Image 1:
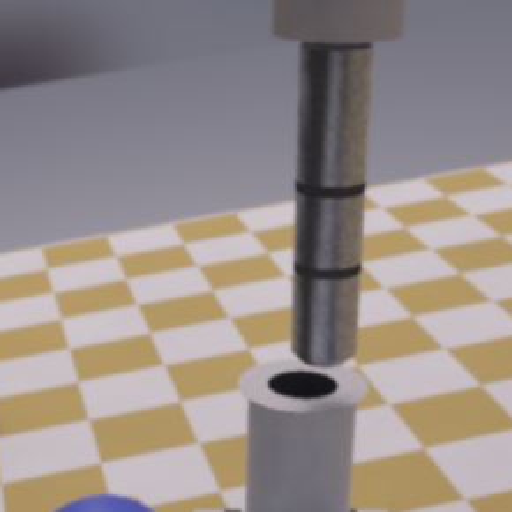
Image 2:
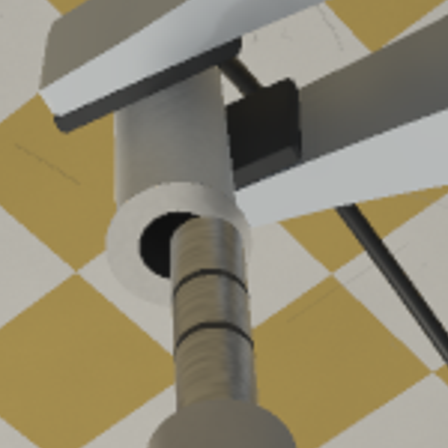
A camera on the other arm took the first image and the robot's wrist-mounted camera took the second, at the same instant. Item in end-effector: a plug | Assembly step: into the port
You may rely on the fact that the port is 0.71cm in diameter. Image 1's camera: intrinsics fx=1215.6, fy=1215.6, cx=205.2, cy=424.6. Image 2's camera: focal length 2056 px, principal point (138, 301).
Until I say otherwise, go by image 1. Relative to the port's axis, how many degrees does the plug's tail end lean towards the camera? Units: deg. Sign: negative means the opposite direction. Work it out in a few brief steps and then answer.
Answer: Tip at (323, 359)
30 mm back along its center line: (336, 33)
If it were straight, that would be at (340, 34)
The difference has a component of 0.9 px farther from the camera
At about 1.78 px/mm, that's 0.9 / 1.78 = 0.5 mm
Its tail end leans asin(0.5 / 30) = 1° that way, so its tip points closer to the camera
Final answer: -1
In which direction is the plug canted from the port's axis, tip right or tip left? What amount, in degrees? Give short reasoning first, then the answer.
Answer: Tip at (323, 359)
30 mm back along its center line: (336, 33)
If it were straight, that would be at (340, 34)
The difference has a component of 3.4 px left
At about 11.77 px/mm, that's 3.4 / 11.77 = 0.3 mm
Its tail end leans asin(0.3 / 30) = 1° that way, so its tip points right
Final answer: Right, 1°
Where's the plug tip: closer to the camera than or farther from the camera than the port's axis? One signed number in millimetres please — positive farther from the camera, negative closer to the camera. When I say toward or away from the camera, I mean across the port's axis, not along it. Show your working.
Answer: Image 1: tip at (323, 359), port at (302, 384)
Image 2: tip at (206, 241), port at (178, 245)
Let g be the gap along the axis, d the offset away from image 1's camera, and s the offset to the right in image 1
s ≈ 1.9 mm
In image 1 it looks 2.6 mm out along the axis: 0.91 g + 0.41 d = 2.6
In image 2 it looks 2.4 mm across the axis (right is positive): -0.95 d - 0.32 s = 2.4
Solving: g = 4.3 mm, d = -3.2 mm
Final answer: -3.2
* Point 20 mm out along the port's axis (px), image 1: (311, 188)
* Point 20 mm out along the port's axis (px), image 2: (187, 376)
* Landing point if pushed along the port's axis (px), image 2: (204, 216)
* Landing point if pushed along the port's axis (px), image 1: (321, 399)
